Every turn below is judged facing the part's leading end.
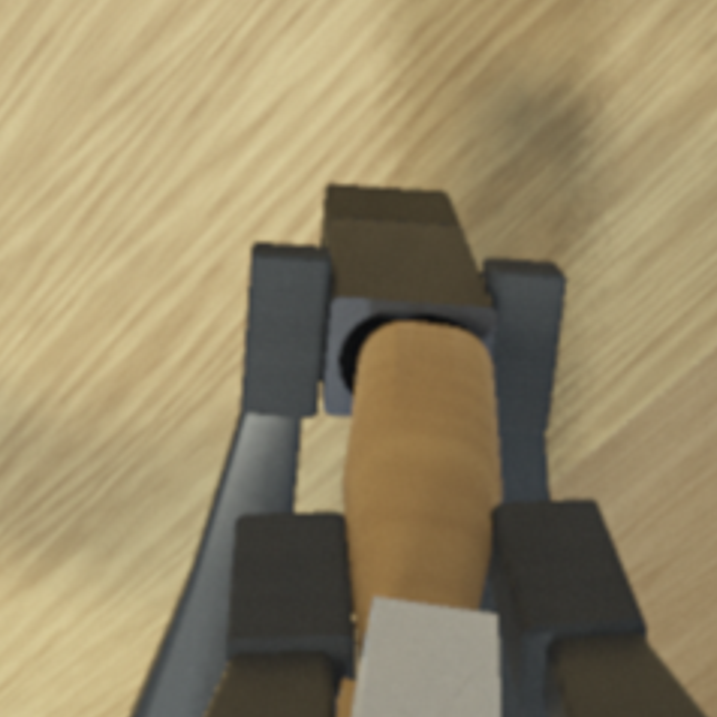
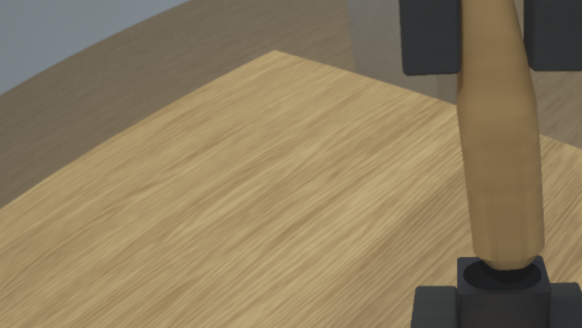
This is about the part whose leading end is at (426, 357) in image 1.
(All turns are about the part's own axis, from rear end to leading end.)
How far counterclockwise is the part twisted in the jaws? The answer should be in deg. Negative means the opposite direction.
9
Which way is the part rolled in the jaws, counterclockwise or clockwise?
counterclockwise
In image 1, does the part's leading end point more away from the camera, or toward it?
away
